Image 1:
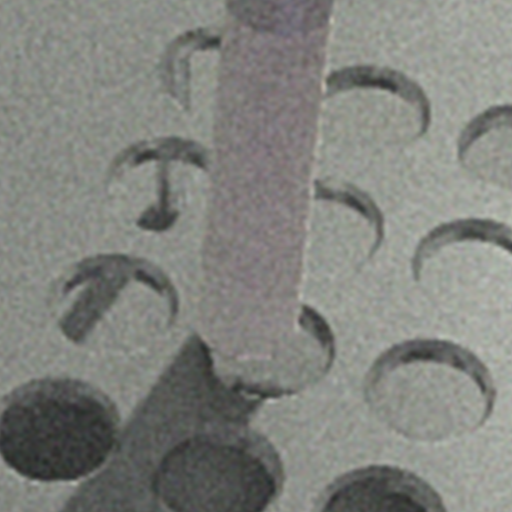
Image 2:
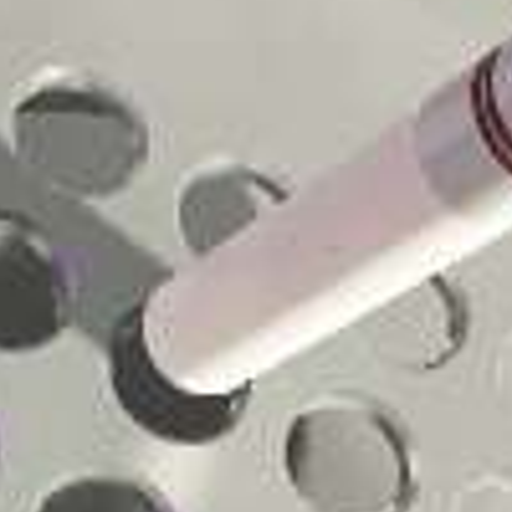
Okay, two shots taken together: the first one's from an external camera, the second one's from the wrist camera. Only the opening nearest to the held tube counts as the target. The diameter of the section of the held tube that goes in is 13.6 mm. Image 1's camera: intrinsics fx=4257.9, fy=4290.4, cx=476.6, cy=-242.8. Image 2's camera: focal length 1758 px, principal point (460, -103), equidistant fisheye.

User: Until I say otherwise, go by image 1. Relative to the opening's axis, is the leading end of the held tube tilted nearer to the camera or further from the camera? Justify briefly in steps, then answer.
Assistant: If it were straight, the held tube would be seen about 39° from end-on
It's seen about 48° from end-on
Its rear end leans 48 - 39 = 9° further from the camera, so its leading end points nearer to the camera
Final answer: Nearer
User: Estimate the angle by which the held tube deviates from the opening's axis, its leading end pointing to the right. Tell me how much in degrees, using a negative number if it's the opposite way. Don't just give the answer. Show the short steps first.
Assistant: Leading end at (245, 328)
30 mm back along its center line: (264, 150)
If it were straight, that would be at (252, 176)
The difference has a component of 10.6 px to the right
At about 7.9 px/mm, that's 10.6 / 7.9 = 1.3 mm
Its rear end leans asin(1.3 / 30) = 2° that way, so its leading end points to the left
Final answer: -2
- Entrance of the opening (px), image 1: (270, 347)
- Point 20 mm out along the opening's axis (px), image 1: (275, 247)
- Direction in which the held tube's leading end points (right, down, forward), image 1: [-0.11, 0.82, 0.56]
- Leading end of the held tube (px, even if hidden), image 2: (194, 338)
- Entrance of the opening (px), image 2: (177, 372)
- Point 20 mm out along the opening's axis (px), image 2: (239, 302)
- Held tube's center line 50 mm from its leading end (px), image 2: (455, 171)
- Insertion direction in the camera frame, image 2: [-0.44, 0.57, 0.69]
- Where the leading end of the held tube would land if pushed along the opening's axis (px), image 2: (187, 346)
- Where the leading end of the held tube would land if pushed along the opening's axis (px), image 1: (245, 341)
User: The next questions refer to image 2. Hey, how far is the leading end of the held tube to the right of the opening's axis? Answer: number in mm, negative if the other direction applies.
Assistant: 0.8
